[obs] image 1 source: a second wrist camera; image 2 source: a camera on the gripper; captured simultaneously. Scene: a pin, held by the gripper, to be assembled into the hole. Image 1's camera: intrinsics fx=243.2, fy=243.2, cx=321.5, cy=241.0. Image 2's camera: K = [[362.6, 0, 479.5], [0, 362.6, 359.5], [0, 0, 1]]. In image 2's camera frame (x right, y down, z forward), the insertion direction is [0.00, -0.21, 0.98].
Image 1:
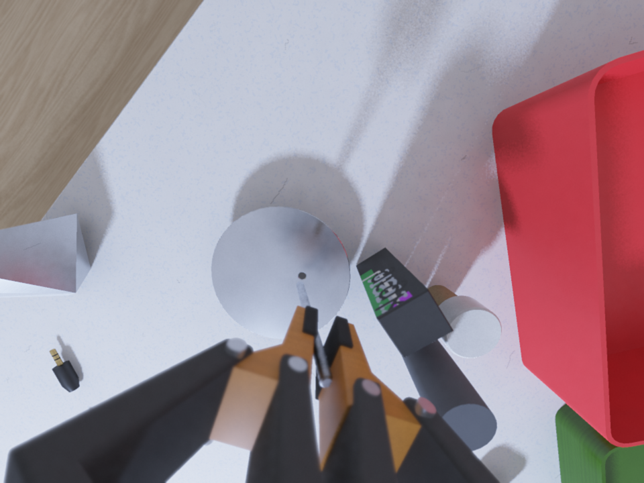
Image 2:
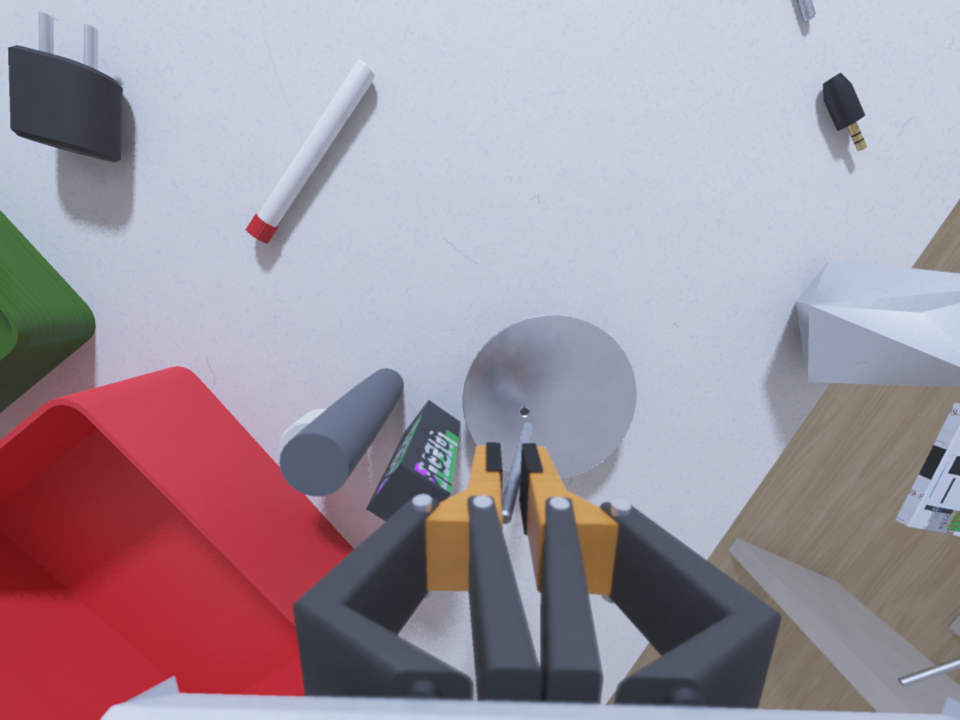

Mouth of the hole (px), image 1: [302, 275]
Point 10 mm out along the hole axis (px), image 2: [526, 419]
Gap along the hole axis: 16.2 mm
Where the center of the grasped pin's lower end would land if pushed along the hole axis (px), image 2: [524, 413]
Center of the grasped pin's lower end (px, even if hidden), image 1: [299, 284]
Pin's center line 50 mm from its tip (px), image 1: [315, 341]
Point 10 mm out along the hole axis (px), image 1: [300, 281]
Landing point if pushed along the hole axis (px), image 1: [302, 274]
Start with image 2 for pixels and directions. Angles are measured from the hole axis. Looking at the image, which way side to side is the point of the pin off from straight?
Right
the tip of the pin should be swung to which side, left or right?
left
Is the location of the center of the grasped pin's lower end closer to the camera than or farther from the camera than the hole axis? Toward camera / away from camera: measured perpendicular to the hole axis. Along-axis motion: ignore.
Farther
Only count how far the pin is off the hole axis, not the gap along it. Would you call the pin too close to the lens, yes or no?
No
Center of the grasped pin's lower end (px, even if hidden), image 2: [528, 425]
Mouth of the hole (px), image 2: [524, 411]
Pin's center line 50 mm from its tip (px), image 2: [513, 483]
